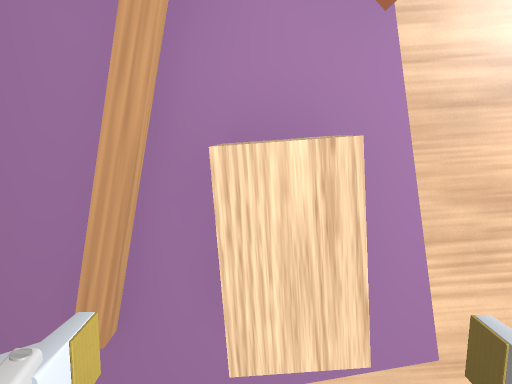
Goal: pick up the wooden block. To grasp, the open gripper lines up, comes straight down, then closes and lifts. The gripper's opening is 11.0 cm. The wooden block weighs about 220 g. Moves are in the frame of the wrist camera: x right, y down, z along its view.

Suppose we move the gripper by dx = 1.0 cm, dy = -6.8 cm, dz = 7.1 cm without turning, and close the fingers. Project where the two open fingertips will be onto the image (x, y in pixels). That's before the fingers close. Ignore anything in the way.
[179, 143] and [406, 146]

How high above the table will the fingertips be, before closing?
2.6 cm

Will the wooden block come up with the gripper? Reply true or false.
true
